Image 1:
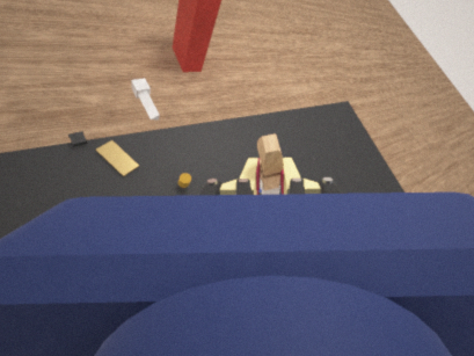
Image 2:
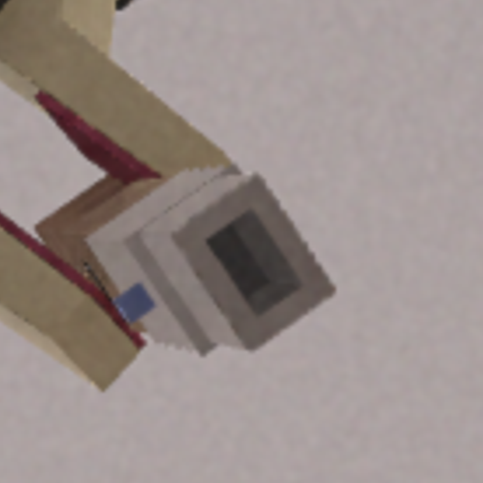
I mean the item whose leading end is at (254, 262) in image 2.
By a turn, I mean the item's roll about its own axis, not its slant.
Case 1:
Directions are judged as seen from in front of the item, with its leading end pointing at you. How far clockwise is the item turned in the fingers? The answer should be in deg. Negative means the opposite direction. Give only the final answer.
+13
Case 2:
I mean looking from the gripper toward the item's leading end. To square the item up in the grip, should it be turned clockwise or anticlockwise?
clockwise
